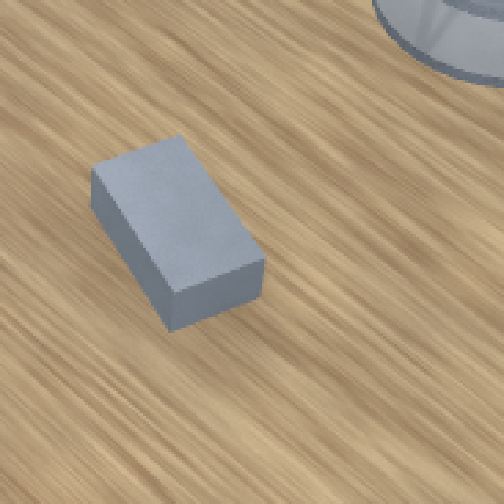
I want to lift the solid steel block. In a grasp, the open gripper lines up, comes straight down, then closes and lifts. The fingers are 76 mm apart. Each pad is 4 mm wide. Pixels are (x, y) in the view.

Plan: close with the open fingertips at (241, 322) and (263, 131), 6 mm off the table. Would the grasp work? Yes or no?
No
